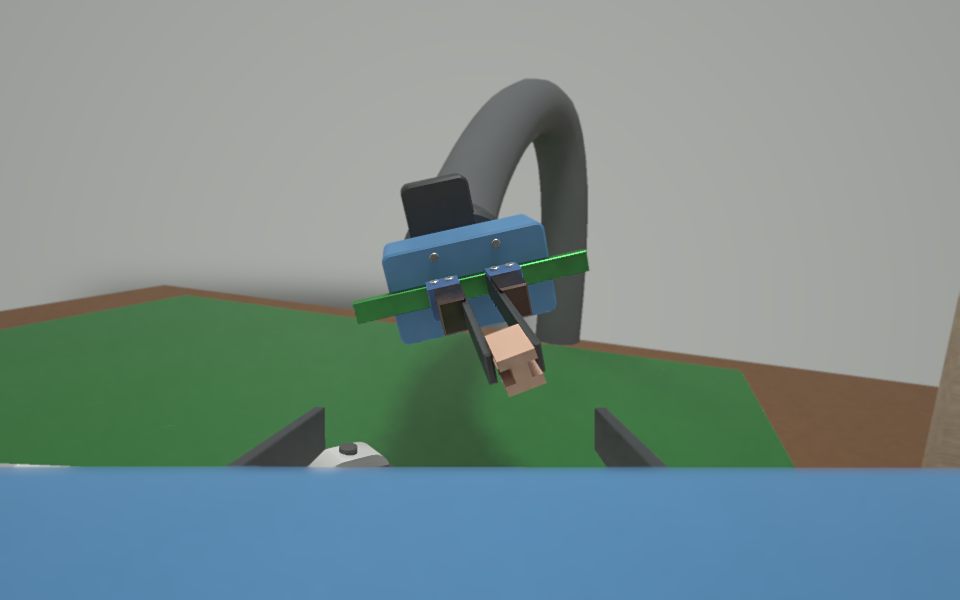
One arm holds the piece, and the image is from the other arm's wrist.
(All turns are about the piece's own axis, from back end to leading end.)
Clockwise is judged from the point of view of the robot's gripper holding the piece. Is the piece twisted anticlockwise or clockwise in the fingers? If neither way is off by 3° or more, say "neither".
clockwise
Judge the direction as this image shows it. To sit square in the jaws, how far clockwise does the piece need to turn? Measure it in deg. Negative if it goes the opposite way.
8
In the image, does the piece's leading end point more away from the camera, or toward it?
toward
